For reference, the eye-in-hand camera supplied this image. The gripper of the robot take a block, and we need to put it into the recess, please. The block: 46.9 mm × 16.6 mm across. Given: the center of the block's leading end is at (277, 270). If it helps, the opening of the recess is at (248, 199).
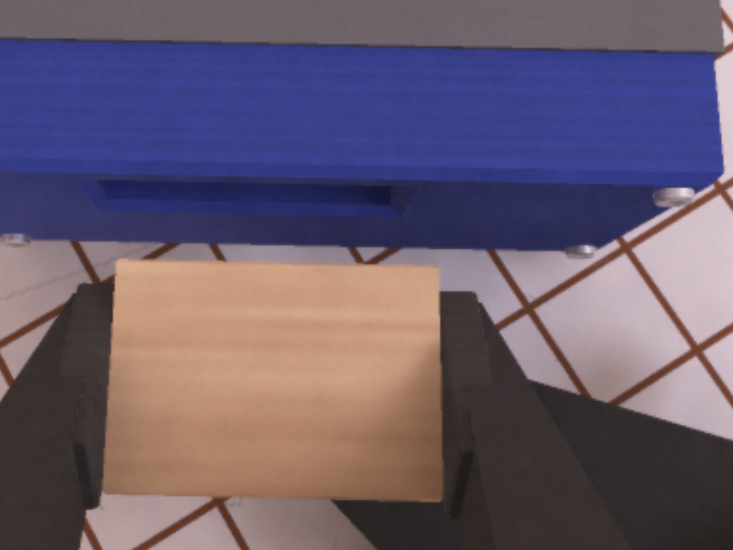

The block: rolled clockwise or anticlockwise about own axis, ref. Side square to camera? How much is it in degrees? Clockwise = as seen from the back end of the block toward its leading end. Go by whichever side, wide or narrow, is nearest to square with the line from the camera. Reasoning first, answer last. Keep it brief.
Across its leading end, its midline runs from (127, 267) to (427, 274)
Square to the camera, that would run from (127, 267) to (427, 274)
So it's rolled about 0°
Answer: 0°
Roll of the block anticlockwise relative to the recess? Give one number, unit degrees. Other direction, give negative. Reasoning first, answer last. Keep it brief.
Across its leading end, its midline runs from (127, 267) to (427, 274)
Matched to the recess, that would run from (127, 267) to (427, 274)
So it's rolled about 0°
Answer: 0
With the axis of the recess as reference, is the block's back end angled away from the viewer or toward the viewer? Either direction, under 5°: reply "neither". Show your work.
If it were straight, the block would be seen about 81° from end-on
It's seen about 81° from end-on
Its back end leans 81 - 81 = 0°
Answer: neither
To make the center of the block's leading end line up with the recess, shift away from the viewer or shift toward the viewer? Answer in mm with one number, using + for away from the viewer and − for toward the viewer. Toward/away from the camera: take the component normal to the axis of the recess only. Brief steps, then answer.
Leading end at (277, 270), recess at (248, 199)
Gap along the axis ≈ 12.8 mm
Pushed straight in, it lands at (279, 190)
Its miss has a component of 10.1 px toward the viewer
Scale that way ≈ 1.46 px/mm
Offset = 10.1 / 1.46 = 6.9 mm
Answer: +6.9
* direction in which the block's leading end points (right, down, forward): [0.02, -0.97, 0.25]
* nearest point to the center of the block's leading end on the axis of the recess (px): (246, 277)
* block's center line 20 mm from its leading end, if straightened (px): (274, 404)
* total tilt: 0°
